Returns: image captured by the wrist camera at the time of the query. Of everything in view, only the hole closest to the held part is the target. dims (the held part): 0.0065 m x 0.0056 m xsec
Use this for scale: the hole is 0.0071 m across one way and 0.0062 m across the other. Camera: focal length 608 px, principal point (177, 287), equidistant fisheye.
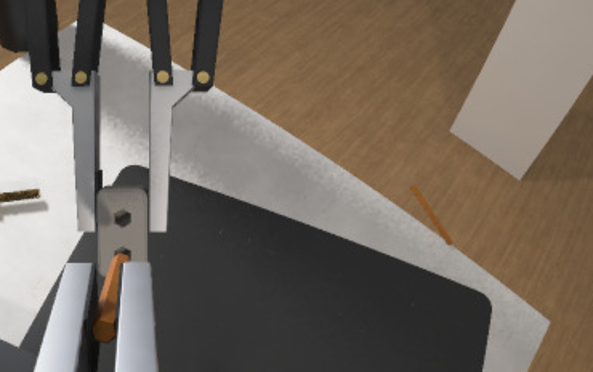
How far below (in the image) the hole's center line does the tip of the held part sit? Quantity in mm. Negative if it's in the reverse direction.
-3.5
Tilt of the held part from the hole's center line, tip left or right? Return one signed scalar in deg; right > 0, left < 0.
0
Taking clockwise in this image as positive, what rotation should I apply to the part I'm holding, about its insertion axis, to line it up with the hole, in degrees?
+13°
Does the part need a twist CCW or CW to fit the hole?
It needs a 13° twist CW.
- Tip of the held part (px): (121, 261)
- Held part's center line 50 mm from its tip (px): (111, 302)
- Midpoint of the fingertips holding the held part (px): (110, 301)
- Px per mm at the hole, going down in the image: 2.5
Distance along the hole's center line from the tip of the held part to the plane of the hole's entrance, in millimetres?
Unclear when looking along the axis: probably 19 to 44 mm. A look from the side would settle it.
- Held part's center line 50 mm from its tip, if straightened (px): (110, 302)
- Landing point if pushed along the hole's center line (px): (125, 246)
